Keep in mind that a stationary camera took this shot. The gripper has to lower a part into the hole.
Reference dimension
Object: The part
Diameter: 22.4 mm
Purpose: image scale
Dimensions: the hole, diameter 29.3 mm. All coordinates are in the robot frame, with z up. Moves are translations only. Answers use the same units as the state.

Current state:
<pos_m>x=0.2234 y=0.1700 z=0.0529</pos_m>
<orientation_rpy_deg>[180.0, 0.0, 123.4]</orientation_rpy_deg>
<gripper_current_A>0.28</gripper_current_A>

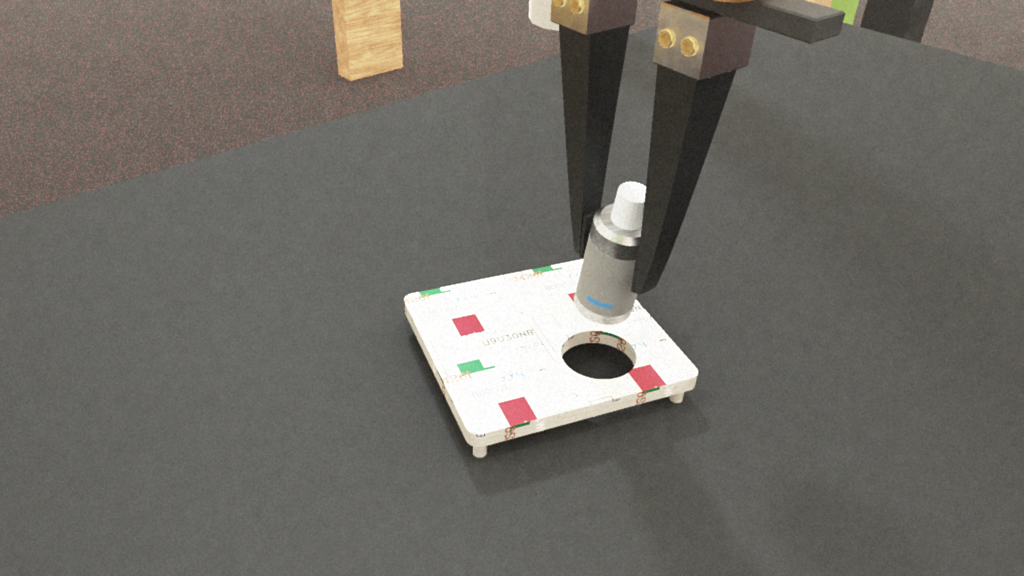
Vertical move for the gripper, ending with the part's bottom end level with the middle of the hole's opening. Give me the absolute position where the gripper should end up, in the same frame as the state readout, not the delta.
x=0.2234 y=0.1700 z=0.0351
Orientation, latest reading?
[180.0, 0.0, 123.4]
